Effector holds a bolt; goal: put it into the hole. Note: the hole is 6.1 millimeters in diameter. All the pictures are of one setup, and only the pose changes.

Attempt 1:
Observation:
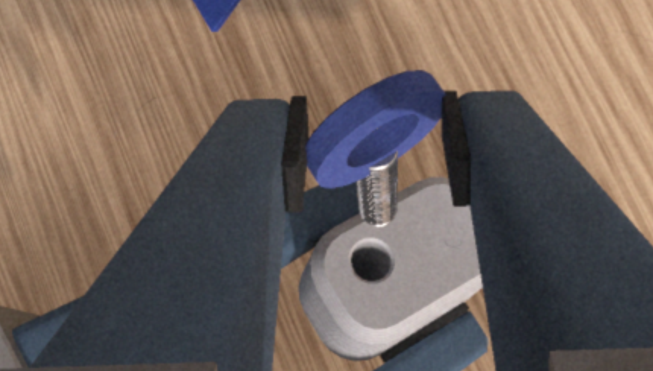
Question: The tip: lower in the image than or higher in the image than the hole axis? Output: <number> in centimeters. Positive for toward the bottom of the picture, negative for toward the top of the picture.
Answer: -0.07

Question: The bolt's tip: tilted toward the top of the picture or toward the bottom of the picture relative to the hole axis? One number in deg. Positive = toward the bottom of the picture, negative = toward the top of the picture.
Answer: 0.0

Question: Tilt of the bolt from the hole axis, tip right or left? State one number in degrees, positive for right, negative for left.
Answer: 11.5

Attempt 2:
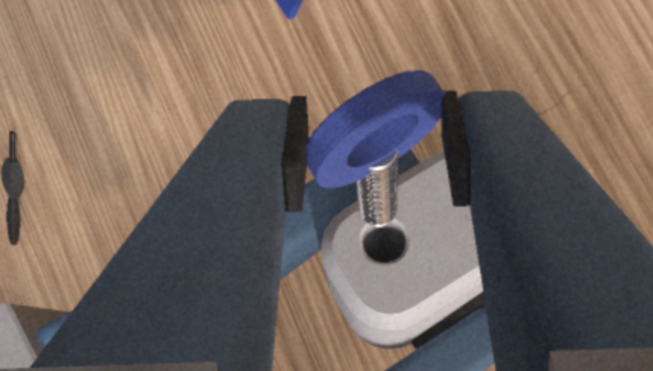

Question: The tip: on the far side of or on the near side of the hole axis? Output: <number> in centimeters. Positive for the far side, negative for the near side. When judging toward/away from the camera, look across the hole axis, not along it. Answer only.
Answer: 0.10

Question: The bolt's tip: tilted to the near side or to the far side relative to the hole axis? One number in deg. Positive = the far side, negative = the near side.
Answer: -0.4

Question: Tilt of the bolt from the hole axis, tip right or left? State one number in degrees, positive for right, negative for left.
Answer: 0.0

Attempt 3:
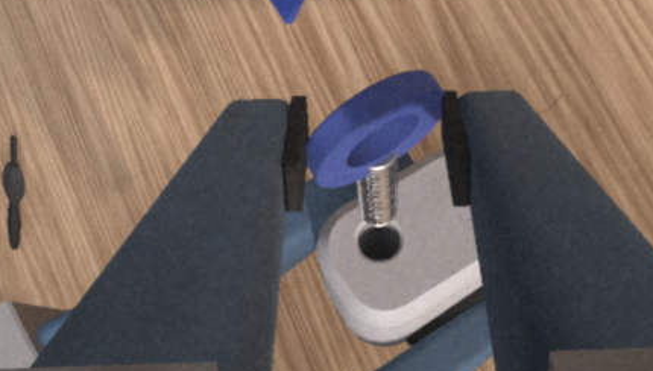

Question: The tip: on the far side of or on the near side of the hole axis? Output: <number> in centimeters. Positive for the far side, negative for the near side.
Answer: 0.00

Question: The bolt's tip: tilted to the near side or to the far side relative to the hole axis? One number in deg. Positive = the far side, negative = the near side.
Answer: 0.0

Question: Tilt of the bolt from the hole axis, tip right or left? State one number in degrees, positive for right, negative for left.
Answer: 0.0

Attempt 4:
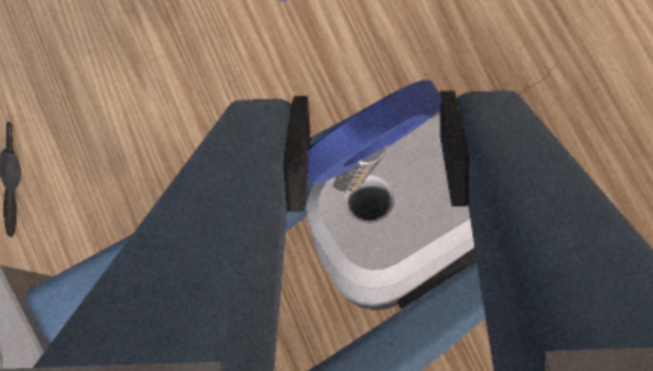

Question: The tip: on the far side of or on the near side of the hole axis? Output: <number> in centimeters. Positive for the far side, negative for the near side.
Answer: -0.01

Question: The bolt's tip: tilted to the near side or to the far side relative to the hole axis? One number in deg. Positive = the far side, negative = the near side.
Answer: 10.8

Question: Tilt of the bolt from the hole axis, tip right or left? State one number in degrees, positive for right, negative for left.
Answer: -7.2

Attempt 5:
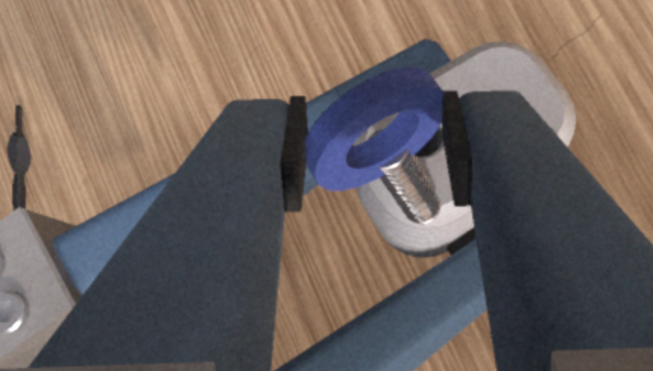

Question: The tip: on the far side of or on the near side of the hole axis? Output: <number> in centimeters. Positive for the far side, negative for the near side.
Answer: -1.02

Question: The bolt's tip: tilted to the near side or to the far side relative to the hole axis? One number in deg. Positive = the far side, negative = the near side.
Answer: 1.9

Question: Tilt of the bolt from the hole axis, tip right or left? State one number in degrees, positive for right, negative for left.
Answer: 12.0

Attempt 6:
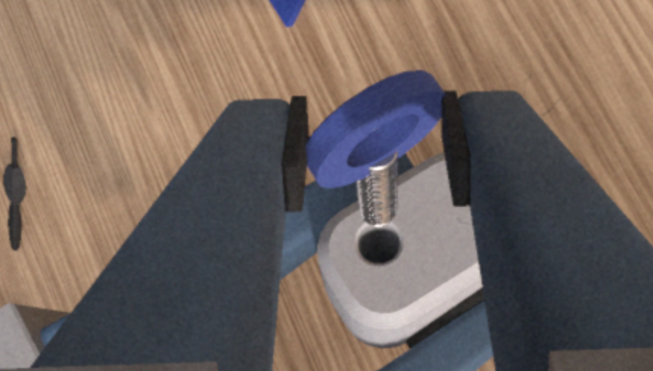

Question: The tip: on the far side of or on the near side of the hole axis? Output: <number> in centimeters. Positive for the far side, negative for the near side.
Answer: 0.00

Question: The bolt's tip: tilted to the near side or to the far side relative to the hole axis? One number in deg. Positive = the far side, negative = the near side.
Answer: 0.0

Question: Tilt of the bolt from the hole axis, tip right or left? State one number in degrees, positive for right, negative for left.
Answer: -0.1

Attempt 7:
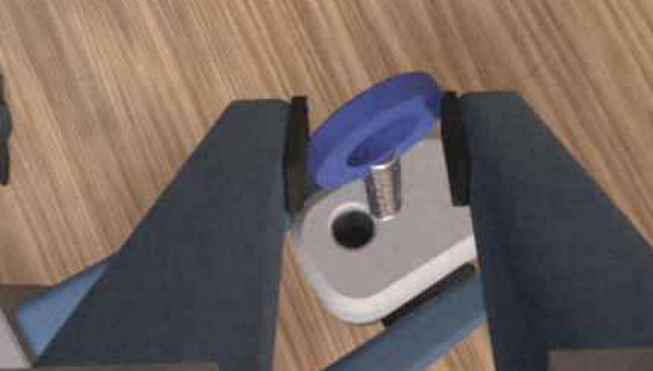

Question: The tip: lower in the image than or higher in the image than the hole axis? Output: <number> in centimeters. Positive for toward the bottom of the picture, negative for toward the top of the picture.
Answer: -0.04

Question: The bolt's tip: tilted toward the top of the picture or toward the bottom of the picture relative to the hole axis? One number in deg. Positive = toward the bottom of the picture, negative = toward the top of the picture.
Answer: 2.8

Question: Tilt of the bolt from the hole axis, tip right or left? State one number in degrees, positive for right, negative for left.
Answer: 1.8

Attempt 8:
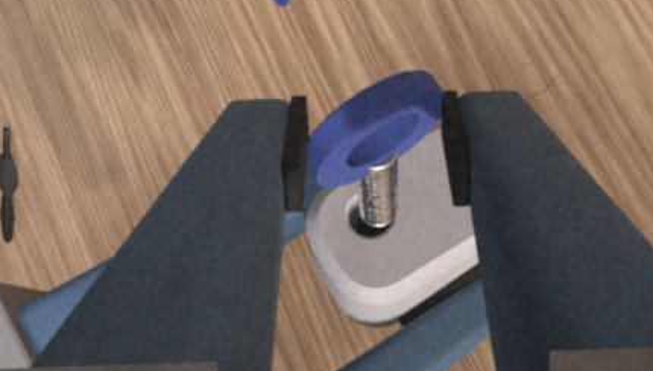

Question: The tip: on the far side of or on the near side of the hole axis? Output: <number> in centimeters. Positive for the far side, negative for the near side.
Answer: -0.19

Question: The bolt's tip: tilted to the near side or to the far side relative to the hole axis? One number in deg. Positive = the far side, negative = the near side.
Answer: 0.0

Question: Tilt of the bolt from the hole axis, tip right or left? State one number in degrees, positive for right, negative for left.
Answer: 0.0
